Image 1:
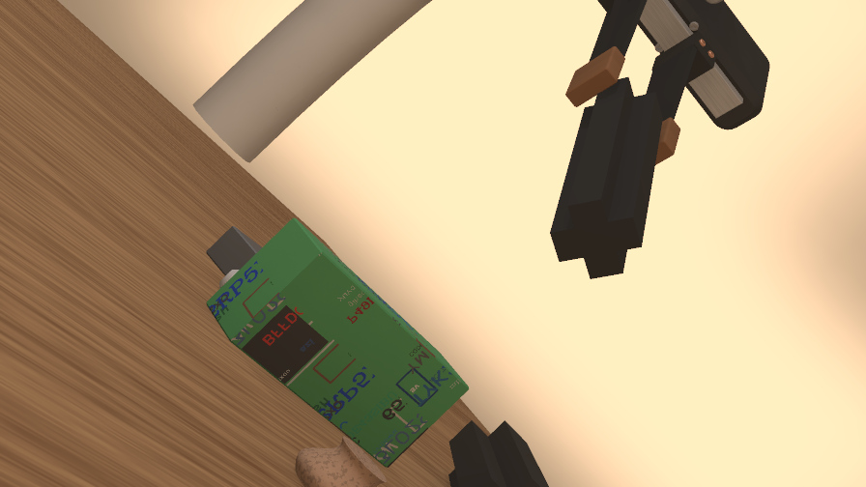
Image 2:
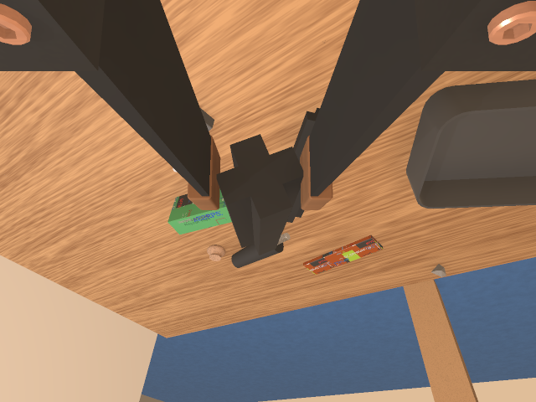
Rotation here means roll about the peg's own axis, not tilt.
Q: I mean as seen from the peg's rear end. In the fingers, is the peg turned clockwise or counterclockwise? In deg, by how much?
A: Counterclockwise, 22°
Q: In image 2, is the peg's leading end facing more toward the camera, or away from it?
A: Away
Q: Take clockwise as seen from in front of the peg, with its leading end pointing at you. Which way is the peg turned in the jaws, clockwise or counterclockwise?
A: Clockwise
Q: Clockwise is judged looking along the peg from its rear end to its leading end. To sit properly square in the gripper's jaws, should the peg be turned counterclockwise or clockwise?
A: Clockwise
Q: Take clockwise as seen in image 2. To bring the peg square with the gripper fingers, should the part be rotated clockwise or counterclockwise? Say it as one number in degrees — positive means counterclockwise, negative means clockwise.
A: -22
